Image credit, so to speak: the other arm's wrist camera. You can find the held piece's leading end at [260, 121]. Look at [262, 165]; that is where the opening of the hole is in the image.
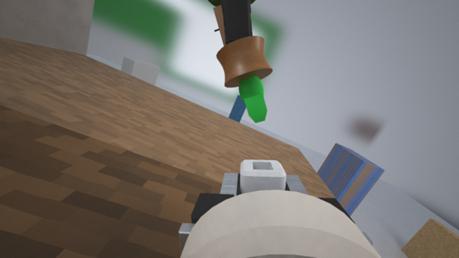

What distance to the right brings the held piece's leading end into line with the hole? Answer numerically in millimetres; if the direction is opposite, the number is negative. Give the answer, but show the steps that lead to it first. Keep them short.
Tip at [260, 121], hole at [262, 165]
Gap along the axis ≈ 30.9 mm
Pushed straight in, it lands at [258, 161]
Its miss has a component of 3.7 px to the left
Scale that way ≈ 1.35 px/mm
Offset = 3.7 / 1.35 = 2.7 mm
Answer: 2.7
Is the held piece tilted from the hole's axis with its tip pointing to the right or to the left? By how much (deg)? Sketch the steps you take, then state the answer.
Tip at [260, 121]
50 mm back along its center line: [241, 55]
If it were straight, that would be at [262, 48]
The difference has a component of 21.1 px to the left
At about 1.44 px/mm, that's 21.1 / 1.44 = 14.7 mm
Its rear end leans asin(14.7 / 50) = 17° that way, so its tip points to the right
Answer: 17° right
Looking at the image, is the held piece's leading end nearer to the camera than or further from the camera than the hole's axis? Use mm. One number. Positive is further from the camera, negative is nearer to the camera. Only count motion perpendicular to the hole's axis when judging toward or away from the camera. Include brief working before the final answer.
Tip at [260, 121], hole at [262, 165]
Gap along the axis ≈ 30.9 mm
Pushed straight in, it lands at [258, 161]
Its miss has a component of 3.8 px further from the camera
Scale that way ≈ 0.54 px/mm
Offset = 3.8 / 0.54 = 7.0 mm
Answer: 7.0
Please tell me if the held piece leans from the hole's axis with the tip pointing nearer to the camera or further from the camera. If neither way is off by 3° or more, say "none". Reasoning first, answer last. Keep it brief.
If it were straight, the held piece would be seen about 80° from end-on
It's seen about 89° from end-on
Its rear end leans 89 - 80 = 9° further from the camera, so its tip points nearer to the camera
Answer: nearer
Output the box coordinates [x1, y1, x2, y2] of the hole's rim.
[252, 161, 273, 169]
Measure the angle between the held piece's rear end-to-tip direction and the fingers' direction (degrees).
11
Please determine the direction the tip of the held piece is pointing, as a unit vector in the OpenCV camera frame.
[0.27, 0.96, 0.03]
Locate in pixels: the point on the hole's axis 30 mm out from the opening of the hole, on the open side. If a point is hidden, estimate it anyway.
[263, 125]
